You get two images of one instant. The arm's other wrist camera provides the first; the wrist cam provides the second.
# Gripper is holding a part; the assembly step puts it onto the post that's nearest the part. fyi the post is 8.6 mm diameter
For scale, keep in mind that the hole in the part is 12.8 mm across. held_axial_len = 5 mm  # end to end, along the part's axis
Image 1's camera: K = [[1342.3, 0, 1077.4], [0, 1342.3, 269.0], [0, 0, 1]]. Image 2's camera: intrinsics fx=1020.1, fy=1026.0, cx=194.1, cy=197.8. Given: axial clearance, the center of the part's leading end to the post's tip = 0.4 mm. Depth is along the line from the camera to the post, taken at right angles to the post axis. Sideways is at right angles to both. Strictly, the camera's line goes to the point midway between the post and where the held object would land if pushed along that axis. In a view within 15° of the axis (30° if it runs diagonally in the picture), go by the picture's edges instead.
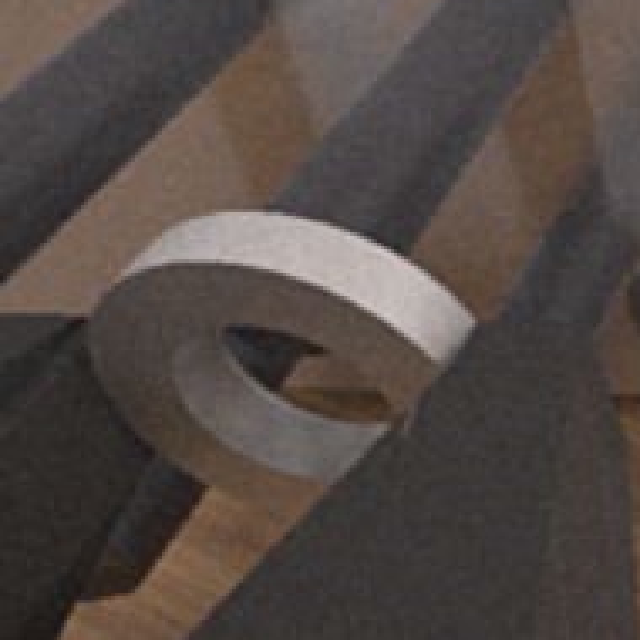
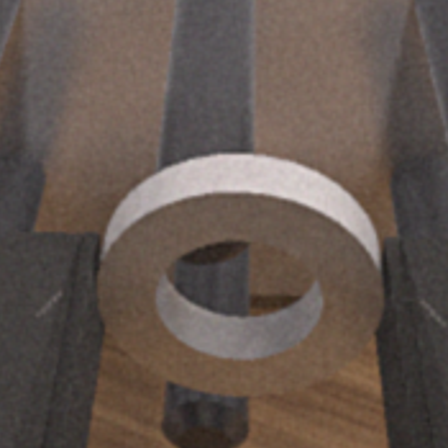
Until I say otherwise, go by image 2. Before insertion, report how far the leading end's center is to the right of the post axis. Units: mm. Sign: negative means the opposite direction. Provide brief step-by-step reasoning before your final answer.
Leading end at [240, 261], post at [200, 240]
Gap along the axis ≈ 0.4 mm
Pushed straight on, it lands at [240, 258]
Its miss has a component of 40.3 px to the right
Scale that way ≈ 12.48 px/mm
Offset = 40.3 / 12.48 = 3.2 mm
So: +3.2
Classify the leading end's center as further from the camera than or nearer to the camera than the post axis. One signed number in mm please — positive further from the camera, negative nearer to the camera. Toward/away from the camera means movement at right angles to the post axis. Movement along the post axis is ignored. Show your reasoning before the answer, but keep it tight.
Image 2: leading end at [240, 261], post at [200, 240]
Image 1: leading end at [327, 352], post at [267, 325]
Let g be the gap along the axis, d the offset away from image 2's camera, and s the offset to the right in image 2
s ≈ 3.2 mm
In image 2 it looks 1.5 mm out along the axis: 0.67 g + 0.74 d - 0.02 s = 1.5
In image 1 it looks 3.6 mm across the axis (right is positive): 0.68 d + 0.73 s = 3.6
Solving: g = 0.3 mm, d = 1.9 mm
So: +1.9
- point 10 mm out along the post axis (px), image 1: [175, 447]
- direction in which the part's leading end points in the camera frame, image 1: [0.07, -0.64, 0.77]
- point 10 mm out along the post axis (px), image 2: [195, 334]
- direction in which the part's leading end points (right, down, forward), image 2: [0.07, -0.64, 0.77]
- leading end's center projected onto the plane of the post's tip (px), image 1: [330, 348]
